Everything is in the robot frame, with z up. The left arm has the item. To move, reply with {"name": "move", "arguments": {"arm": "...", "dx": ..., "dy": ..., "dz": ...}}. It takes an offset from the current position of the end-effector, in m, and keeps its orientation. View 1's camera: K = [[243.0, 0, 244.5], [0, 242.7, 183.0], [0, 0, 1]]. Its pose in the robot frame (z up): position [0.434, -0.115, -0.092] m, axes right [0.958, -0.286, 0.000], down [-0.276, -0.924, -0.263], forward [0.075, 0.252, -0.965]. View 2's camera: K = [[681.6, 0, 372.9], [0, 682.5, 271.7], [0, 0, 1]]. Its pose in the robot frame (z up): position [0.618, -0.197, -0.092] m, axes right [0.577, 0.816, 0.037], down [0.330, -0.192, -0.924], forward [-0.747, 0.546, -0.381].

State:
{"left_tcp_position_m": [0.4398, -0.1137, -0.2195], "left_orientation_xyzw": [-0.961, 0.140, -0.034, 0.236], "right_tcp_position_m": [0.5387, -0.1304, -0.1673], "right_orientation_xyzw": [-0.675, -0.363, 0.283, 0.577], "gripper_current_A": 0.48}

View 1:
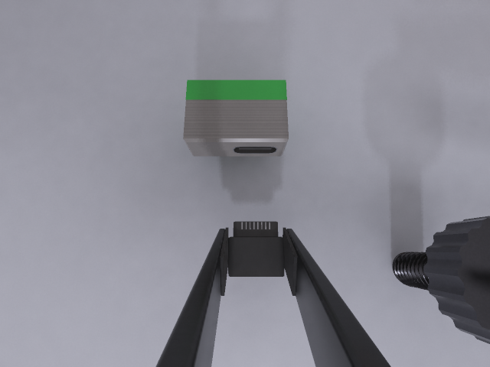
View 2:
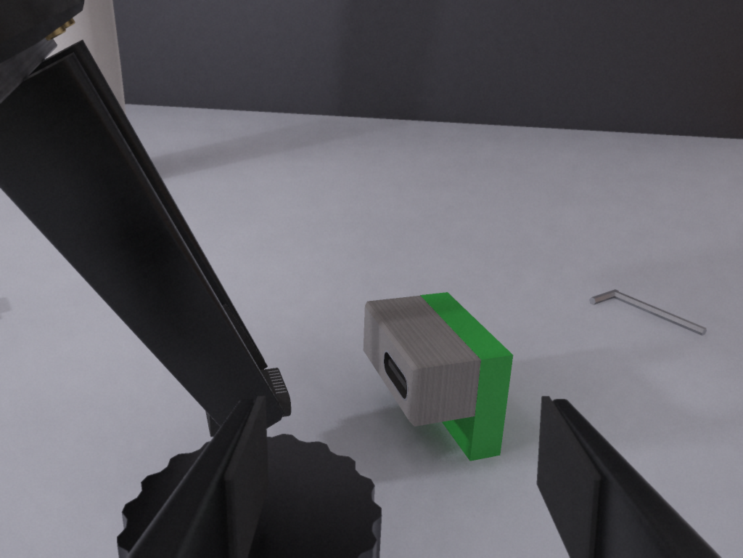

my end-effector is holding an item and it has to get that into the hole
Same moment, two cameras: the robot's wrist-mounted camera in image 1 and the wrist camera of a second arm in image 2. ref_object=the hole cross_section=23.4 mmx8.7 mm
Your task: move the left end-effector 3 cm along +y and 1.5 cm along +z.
{"name": "move", "arguments": {"arm": "left", "dx": 0.0000, "dy": 0.0300, "dz": 0.0150}}
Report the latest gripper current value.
0.48 A
